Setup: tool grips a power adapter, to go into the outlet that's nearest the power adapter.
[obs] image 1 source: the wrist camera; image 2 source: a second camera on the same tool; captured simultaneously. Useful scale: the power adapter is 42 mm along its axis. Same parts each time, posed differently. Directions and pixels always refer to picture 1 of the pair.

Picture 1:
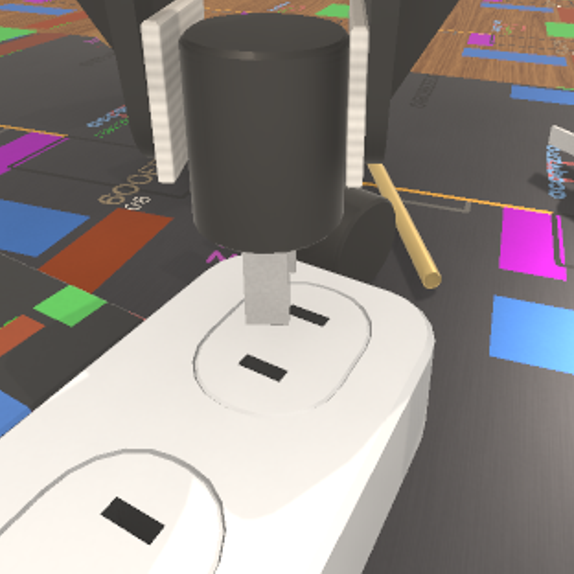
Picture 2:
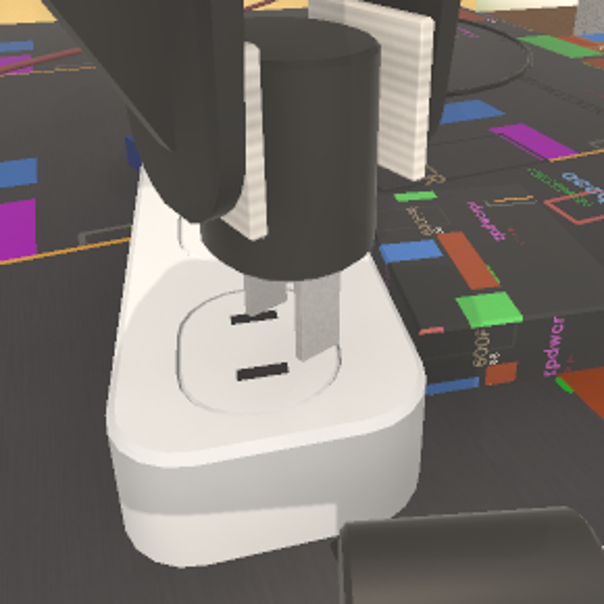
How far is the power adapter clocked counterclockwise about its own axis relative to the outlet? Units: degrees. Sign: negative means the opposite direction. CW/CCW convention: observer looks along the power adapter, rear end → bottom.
+27
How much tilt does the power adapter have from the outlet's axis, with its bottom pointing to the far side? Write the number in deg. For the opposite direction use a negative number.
0
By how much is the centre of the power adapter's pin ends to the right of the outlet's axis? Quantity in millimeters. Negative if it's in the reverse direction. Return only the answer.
-1.9
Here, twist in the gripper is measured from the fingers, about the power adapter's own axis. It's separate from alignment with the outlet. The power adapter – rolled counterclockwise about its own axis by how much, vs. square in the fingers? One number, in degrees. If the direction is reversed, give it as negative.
0
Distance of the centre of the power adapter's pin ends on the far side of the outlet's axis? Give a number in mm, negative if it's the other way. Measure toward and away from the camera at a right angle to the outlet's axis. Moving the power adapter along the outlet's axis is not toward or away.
+5.3
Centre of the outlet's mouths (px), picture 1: [286, 339]
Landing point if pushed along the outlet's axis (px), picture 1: [273, 317]

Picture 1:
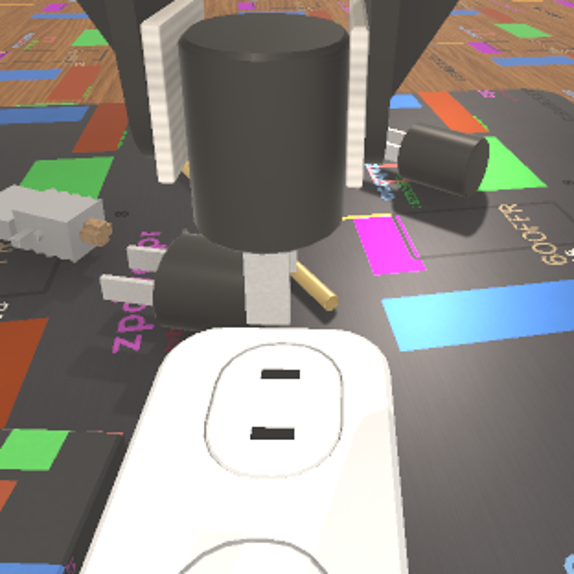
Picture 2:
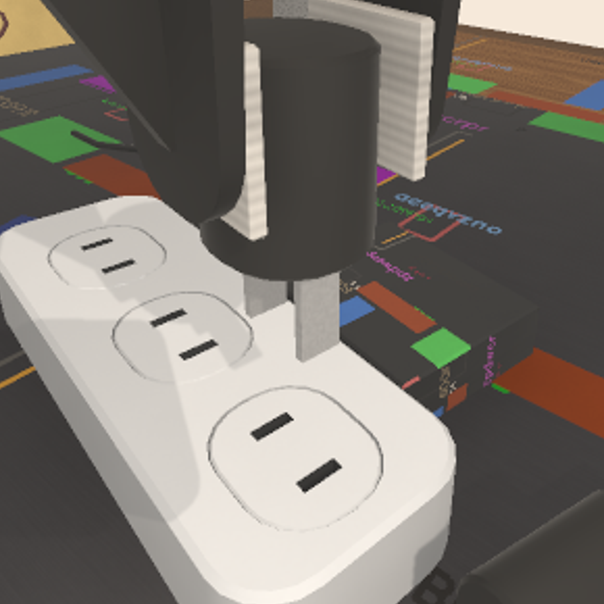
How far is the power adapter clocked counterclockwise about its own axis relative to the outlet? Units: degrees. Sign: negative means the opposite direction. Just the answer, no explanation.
0
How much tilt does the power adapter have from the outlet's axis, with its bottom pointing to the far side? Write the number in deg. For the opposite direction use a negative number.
0
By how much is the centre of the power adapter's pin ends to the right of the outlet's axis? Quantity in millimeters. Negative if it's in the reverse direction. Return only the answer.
0.0
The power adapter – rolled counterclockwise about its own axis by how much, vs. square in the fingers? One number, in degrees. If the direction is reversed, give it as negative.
0
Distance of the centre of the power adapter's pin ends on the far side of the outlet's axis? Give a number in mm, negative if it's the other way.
0.0
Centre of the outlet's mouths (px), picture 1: [276, 402]
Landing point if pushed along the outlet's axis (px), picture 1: [276, 402]

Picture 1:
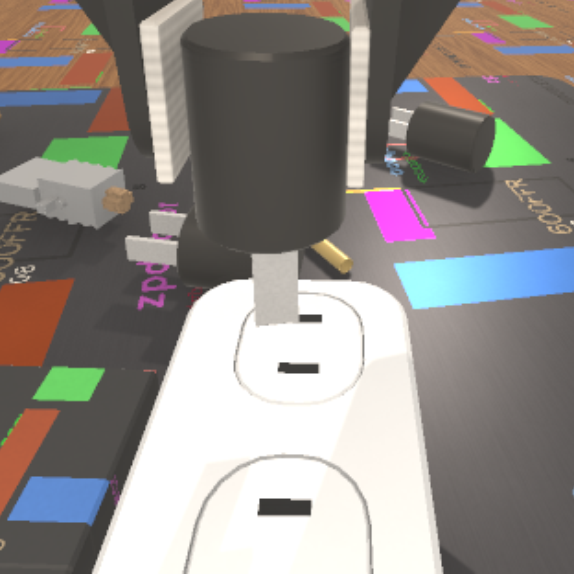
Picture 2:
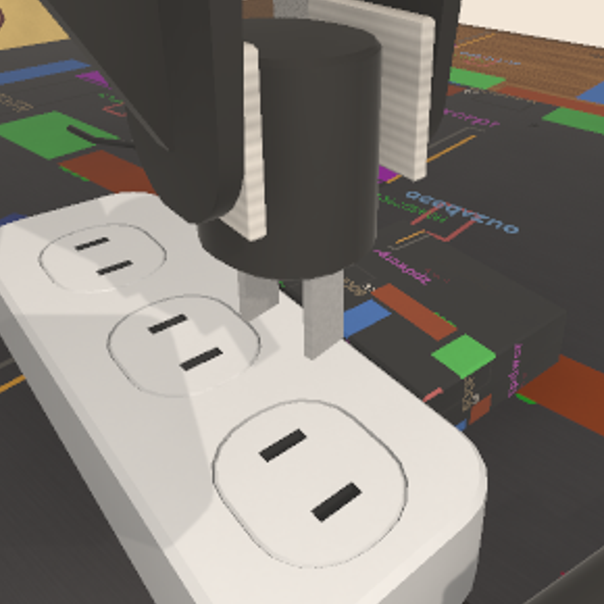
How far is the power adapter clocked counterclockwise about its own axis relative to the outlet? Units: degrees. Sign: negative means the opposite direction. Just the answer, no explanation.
+10
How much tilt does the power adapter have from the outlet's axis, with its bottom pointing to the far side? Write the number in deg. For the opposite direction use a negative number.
0
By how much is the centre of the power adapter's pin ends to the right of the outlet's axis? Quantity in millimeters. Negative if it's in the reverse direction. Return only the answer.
-4.5
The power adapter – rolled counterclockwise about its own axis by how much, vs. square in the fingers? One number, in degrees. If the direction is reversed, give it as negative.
+10
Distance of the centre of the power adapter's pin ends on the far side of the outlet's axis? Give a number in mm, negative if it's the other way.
-8.4
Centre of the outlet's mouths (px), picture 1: [301, 341]
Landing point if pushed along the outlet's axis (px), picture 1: [276, 378]

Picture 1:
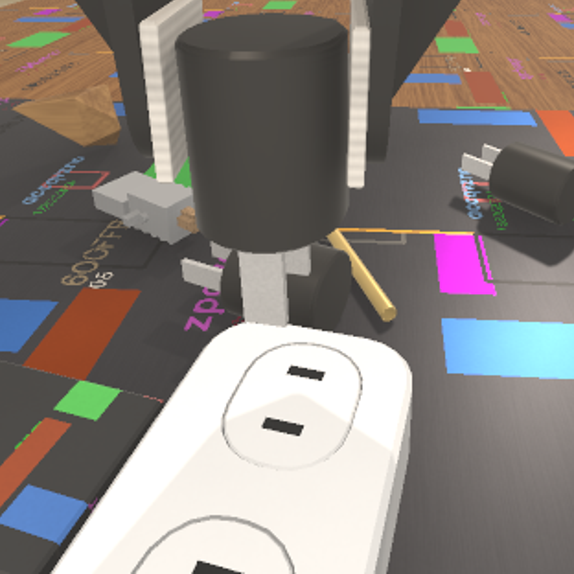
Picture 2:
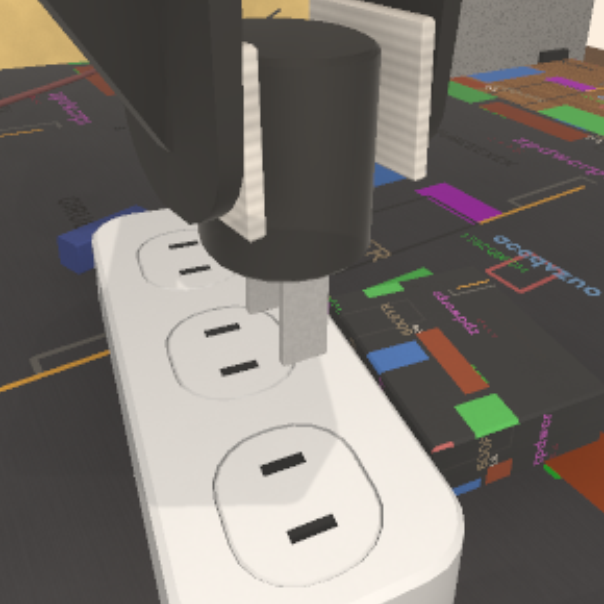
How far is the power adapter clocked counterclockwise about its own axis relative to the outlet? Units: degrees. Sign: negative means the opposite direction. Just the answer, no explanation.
+3
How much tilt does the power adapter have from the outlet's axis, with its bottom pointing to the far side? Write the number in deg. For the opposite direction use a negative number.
0
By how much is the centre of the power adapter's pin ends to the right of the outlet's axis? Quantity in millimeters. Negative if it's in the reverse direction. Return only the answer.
-1.5
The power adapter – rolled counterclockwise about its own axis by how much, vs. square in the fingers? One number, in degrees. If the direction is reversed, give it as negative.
-12
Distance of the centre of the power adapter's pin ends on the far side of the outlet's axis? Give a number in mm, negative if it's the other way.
-4.6
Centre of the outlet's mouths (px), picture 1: [294, 398]
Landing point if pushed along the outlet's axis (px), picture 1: [287, 420]

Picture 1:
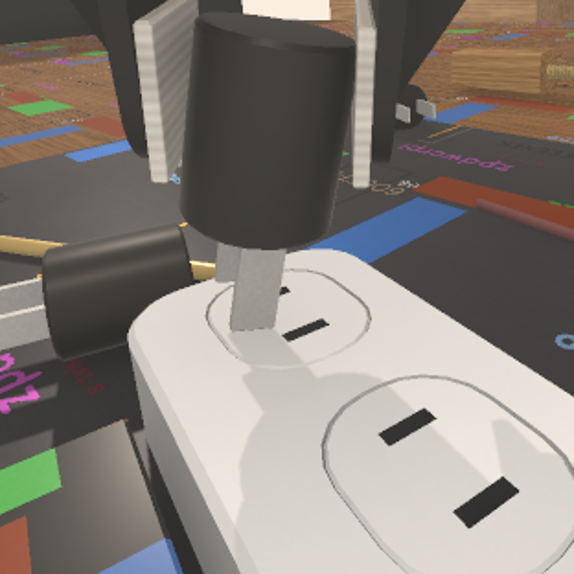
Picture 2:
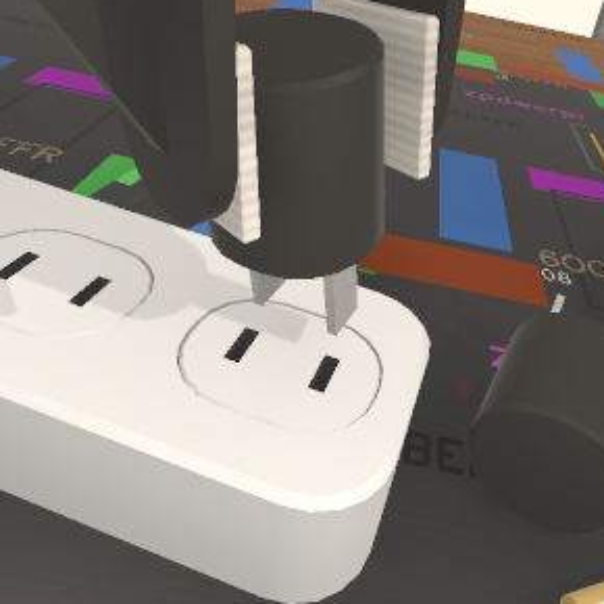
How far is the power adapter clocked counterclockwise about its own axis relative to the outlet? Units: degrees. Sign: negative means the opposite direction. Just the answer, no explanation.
-11
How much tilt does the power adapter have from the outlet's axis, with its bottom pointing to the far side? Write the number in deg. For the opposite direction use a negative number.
+4
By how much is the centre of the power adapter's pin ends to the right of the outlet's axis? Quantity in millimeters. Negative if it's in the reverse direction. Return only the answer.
-6.7
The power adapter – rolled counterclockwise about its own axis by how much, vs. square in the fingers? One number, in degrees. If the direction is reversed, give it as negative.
+21
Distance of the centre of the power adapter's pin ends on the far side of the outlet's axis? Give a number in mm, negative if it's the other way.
-2.5
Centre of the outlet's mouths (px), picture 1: [286, 311]
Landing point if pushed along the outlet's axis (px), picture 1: [245, 327]
